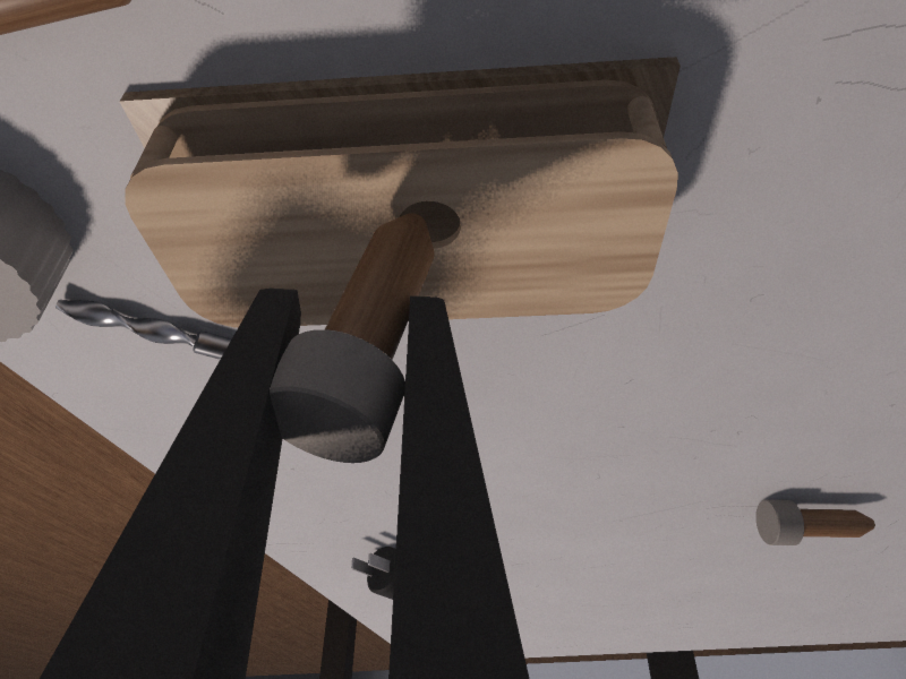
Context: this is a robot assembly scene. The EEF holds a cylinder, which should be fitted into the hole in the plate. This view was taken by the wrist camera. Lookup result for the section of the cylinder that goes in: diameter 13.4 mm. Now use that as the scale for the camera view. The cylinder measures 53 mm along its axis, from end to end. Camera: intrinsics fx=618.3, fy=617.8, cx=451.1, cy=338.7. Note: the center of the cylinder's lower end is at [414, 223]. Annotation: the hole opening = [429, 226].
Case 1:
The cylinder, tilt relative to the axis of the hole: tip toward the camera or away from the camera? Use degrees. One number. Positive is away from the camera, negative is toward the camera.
0.4
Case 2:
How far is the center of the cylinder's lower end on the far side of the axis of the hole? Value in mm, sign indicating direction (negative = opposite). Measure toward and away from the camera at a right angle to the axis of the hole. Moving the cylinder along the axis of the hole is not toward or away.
-1.3
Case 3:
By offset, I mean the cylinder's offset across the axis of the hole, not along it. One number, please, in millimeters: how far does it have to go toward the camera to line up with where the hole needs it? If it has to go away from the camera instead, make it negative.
-1.3 mm
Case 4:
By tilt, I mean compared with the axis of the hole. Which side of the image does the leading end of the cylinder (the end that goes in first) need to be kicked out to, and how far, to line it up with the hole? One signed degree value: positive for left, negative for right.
14.8°
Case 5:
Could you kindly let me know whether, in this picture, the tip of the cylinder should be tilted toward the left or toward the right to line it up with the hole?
The tip should be tilted toward the left.
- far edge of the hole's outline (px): [428, 248]
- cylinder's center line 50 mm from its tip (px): [327, 413]
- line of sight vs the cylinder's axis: 43.8 degrees
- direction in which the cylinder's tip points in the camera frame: [0.25, -0.75, 0.61]
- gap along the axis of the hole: 0.8 mm
